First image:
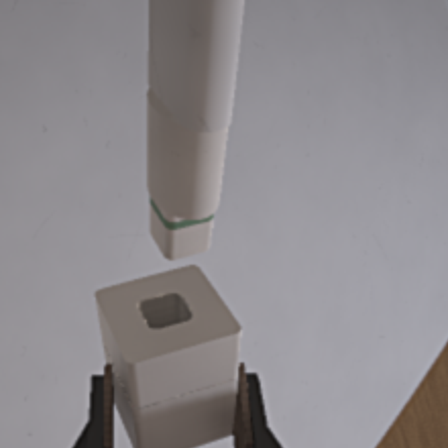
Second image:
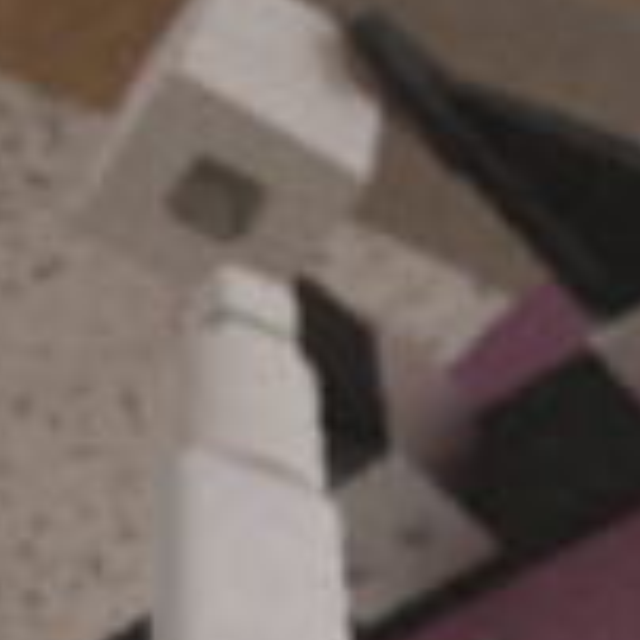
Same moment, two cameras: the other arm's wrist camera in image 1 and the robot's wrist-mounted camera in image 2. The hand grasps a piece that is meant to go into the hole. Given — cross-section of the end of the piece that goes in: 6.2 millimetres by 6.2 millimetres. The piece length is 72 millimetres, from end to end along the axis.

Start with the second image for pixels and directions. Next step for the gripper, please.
Tilt the piece's tail end 10.7 degrees to the left and 2.9 degrees toward the viewer, pivoting on its tip. Turn it 2.1 degrees clockwise, as seen from its tail end. Shift the piece 0.37 cm to the left. Then slide it straight in.
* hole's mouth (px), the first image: (165, 309)
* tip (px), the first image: (179, 240)
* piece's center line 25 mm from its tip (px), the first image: (189, 63)
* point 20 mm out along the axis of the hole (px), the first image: (157, 189)
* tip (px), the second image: (237, 305)
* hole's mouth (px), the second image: (215, 203)
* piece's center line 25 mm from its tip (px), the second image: (247, 548)
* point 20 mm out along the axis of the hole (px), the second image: (171, 339)
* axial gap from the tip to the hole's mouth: 1.40 cm
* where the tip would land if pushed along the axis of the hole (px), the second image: (263, 213)
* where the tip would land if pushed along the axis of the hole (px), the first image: (182, 321)

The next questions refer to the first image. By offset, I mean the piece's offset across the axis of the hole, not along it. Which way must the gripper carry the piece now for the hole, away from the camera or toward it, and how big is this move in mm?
Away from the camera, 2.8 mm.

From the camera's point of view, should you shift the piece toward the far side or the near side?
The far side
